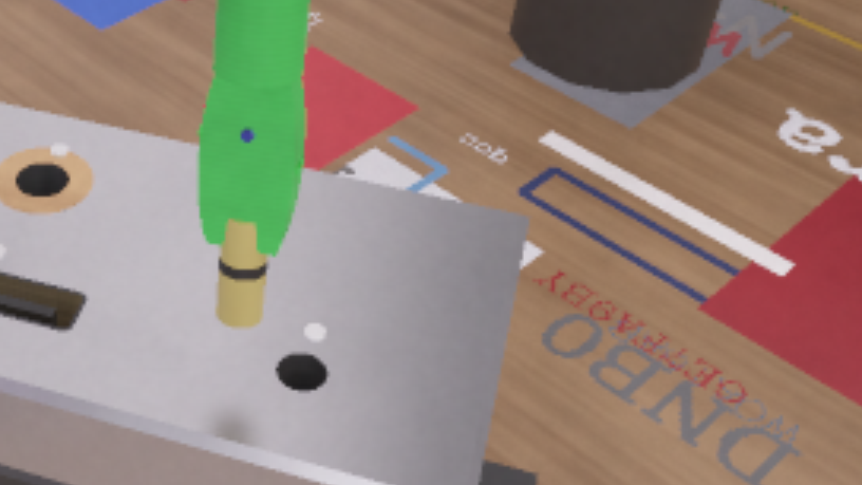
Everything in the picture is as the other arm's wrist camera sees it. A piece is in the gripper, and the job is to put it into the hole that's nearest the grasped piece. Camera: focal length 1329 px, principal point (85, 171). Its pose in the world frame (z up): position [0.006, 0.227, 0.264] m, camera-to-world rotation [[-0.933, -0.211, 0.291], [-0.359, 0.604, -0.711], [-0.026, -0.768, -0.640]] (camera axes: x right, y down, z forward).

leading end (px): (239, 315)
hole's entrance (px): (301, 371)
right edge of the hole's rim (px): (327, 374)
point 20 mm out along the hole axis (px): (320, 211)
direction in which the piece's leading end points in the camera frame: [-0.01, 0.88, 0.48]
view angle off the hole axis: 42 degrees
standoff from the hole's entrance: 8.0 mm
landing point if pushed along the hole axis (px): (234, 375)
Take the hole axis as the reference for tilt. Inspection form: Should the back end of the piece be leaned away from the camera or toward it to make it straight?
The back end should be leaned 11° toward the camera.
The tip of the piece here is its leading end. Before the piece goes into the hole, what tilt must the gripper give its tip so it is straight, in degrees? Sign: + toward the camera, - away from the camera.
-11°
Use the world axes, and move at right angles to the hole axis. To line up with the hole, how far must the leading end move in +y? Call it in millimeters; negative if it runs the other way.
-2.6
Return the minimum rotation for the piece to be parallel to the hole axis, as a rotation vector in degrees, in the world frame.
[-11, -2, 0]
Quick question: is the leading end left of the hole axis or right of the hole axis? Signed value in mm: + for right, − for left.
-6.1
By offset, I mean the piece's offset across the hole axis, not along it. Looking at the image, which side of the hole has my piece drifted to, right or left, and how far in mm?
Left, 6.1 mm
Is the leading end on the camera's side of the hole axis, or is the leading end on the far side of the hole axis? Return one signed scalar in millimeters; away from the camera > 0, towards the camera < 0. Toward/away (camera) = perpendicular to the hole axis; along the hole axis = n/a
-1.4
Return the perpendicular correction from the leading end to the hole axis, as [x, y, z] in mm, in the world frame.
[-5.7, -2.6, 0.0]
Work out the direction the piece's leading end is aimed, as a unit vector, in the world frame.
[-0.04, 0.19, -0.98]
